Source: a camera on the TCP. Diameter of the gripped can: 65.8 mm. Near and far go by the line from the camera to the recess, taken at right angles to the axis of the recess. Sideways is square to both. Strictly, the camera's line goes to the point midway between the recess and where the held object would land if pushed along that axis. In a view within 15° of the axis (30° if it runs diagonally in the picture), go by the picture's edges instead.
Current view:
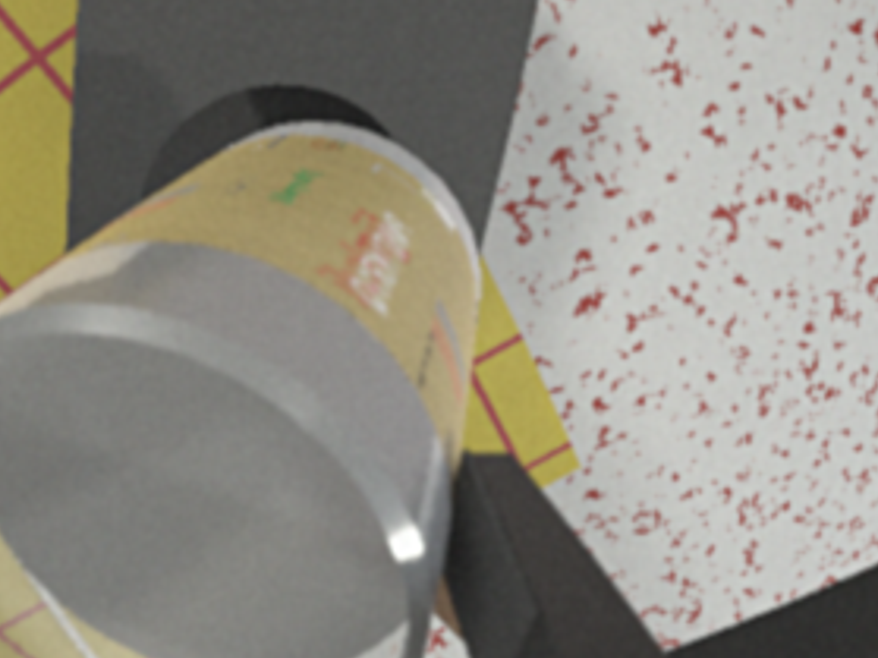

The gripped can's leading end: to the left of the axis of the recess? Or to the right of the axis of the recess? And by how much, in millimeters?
right, 4.1 mm
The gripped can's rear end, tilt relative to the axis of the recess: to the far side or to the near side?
near side
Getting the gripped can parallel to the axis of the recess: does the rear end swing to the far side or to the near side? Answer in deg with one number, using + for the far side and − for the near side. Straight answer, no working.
11
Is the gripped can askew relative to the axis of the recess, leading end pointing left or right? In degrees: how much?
right, 18 degrees
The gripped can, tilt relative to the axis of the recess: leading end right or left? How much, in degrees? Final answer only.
right, 18 degrees
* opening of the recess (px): (281, 221)
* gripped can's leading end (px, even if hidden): (322, 275)
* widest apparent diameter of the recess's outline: 278 px
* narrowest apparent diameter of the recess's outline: 258 px
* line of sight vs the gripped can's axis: 22 degrees
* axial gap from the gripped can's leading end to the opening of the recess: 41.2 mm
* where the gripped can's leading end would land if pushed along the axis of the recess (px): (295, 213)
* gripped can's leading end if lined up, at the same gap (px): (305, 285)
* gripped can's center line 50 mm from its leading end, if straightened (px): (373, 398)
